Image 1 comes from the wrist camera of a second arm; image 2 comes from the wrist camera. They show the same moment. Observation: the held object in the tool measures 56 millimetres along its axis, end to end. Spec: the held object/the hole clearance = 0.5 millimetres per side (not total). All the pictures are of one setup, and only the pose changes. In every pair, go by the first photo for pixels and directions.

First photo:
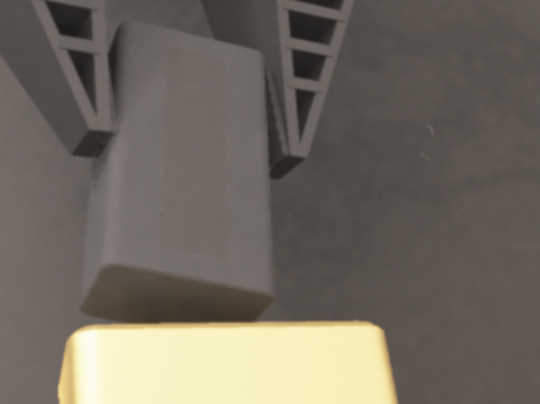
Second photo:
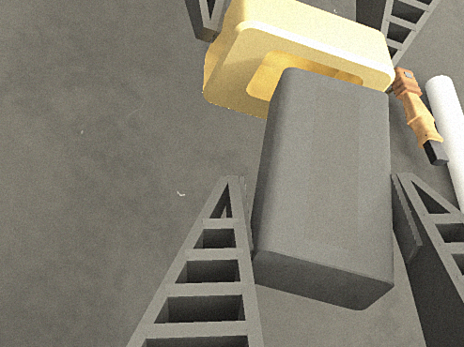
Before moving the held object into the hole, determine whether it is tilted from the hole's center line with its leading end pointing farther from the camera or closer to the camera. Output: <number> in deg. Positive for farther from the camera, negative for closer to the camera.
-7
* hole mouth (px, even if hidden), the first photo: (199, 353)
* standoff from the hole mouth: 7.5 mm

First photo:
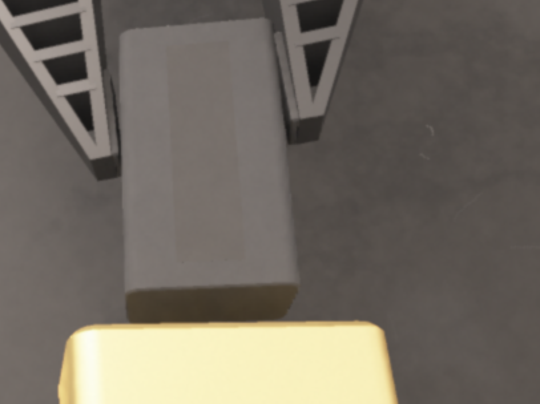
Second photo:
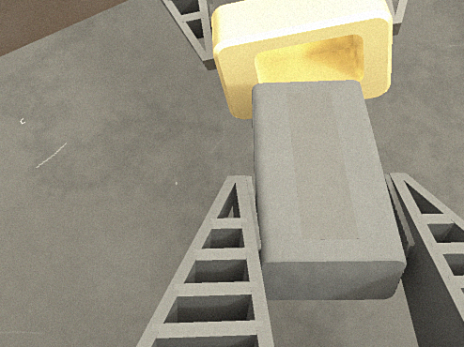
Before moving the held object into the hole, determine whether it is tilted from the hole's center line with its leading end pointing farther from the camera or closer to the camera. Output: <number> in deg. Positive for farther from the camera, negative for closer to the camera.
2
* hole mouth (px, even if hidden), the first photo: (199, 353)
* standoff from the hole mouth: 10.6 mm

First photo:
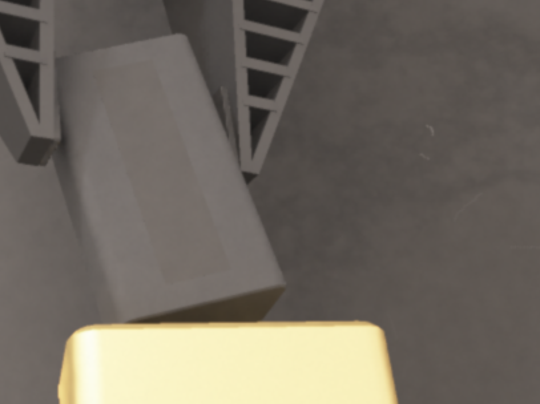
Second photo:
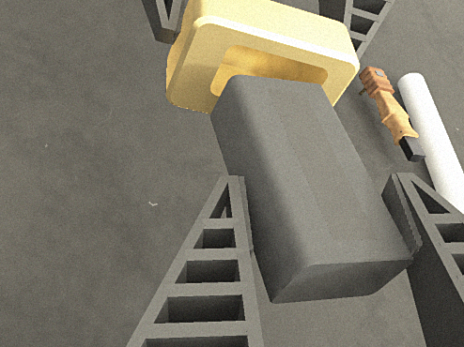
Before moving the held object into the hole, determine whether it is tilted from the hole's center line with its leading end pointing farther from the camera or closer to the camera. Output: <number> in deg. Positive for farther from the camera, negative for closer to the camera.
3
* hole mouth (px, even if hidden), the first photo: (199, 353)
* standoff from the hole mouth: 6.5 mm
